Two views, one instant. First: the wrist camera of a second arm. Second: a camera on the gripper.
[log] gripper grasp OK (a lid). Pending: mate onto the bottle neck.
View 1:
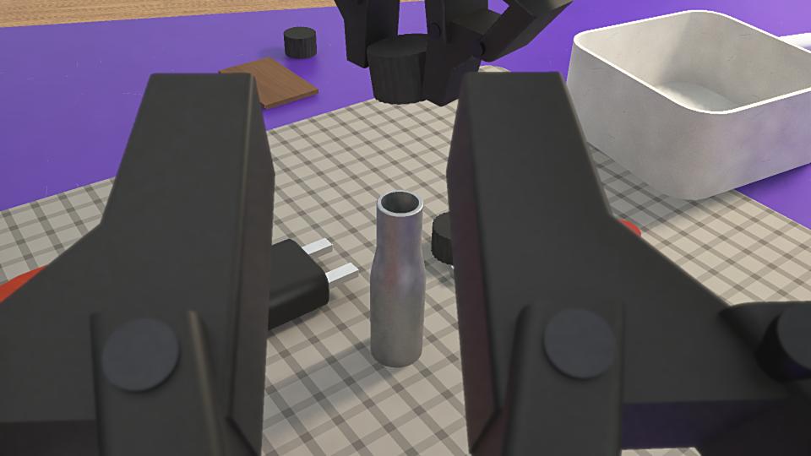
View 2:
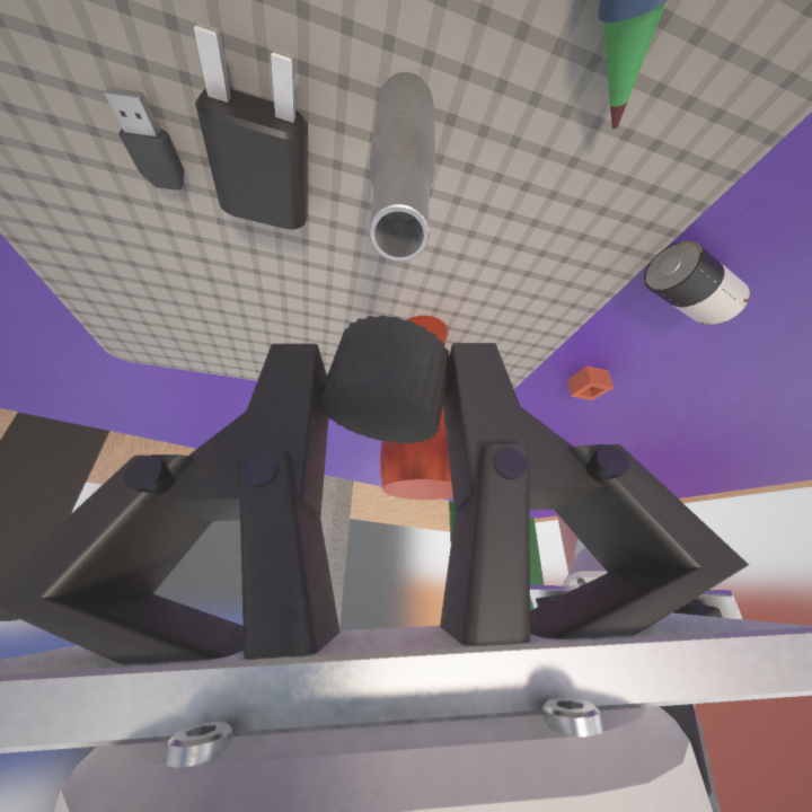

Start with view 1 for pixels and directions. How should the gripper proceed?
Tilt the lid's rear end 9° to the right and 6° nearer to the camera, pivoting on its leading end. Shift the lid 2.1 mm to the left and 1.6 mm nearer to the camera. Then slide it straight on.
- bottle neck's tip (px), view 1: (399, 202)
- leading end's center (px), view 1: (409, 90)
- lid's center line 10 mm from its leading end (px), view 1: (405, 60)
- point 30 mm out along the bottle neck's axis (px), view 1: (401, 127)
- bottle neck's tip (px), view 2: (399, 235)
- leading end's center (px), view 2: (395, 355)
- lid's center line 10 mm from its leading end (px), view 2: (384, 395)
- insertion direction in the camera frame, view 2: [0.02, -0.89, 0.46]
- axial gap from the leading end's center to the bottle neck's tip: 42.8 mm
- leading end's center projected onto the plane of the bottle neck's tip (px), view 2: (401, 227)
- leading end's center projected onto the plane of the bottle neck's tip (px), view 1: (406, 199)
